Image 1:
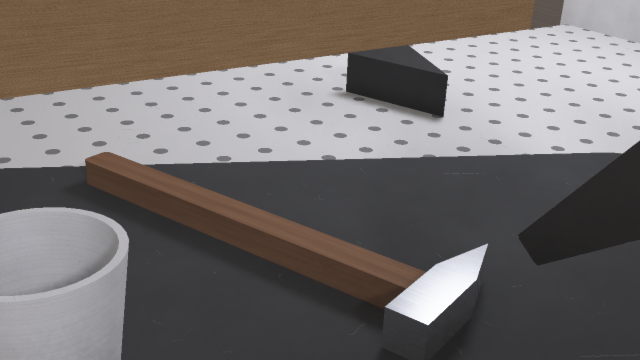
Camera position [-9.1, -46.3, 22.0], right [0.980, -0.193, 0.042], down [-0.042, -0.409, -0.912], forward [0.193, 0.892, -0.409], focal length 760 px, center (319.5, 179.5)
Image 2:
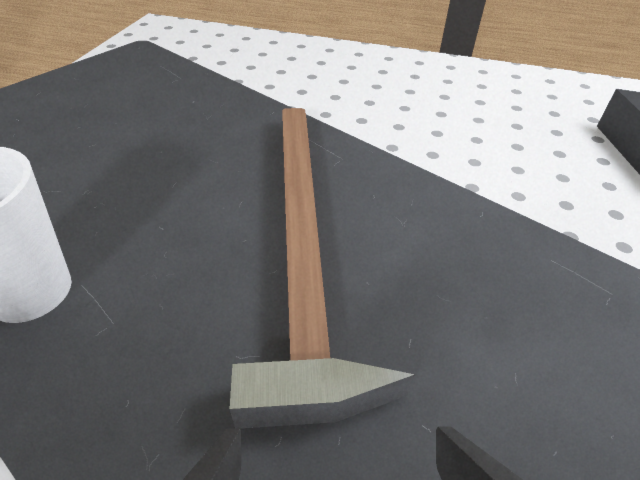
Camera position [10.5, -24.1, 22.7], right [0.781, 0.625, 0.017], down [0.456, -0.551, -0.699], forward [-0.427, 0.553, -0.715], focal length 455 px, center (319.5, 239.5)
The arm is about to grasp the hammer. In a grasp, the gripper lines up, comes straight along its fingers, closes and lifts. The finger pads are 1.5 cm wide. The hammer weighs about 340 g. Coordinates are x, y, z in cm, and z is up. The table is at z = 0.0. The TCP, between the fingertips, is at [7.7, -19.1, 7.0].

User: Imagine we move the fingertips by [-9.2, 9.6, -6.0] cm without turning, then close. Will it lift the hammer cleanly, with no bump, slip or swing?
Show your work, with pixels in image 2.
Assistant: Open fingertips: [258, 265] and [361, 264]
Their height above the table: 1.1 cm
Way in: clear.
The fingers overlap it by 1.6 cm from their tips.
Width at the pads: 2.0 cm
Once gripped, the pads press on it head-on.
Weight: about 340 g
Center of mass: [304, 353]
The pads can hold that.
Answer: Yes

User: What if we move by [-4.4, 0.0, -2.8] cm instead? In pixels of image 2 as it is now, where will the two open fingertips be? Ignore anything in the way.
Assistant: [174, 405] and [329, 403]

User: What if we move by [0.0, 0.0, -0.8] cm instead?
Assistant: [243, 457] and [431, 455]

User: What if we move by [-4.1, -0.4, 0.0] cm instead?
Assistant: [154, 384] and [332, 383]

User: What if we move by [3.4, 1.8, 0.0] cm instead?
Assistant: [356, 472] and [555, 470]

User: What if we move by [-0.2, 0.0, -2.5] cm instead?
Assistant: [244, 469] and [417, 467]

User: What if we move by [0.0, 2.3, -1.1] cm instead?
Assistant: [288, 410] and [459, 409]
